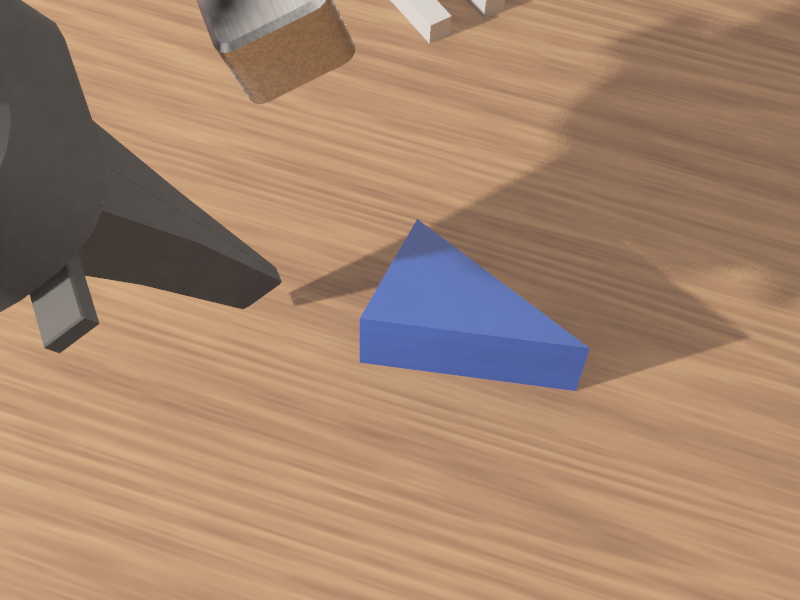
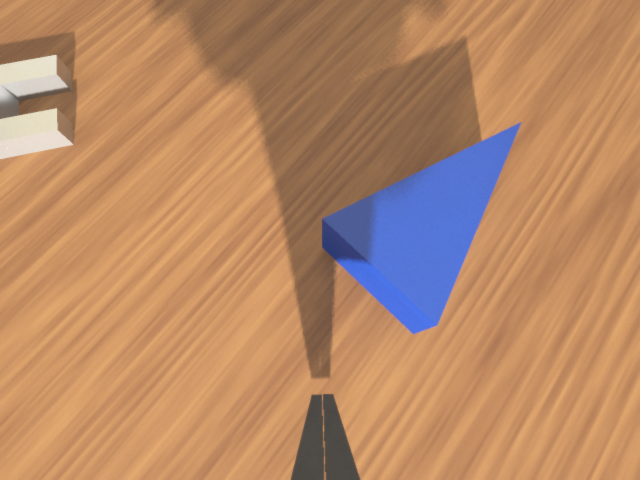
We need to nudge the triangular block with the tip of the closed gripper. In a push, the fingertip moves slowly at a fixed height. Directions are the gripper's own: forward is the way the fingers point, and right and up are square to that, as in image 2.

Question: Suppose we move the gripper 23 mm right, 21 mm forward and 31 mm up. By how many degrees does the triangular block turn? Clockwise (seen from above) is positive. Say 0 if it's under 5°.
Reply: 0
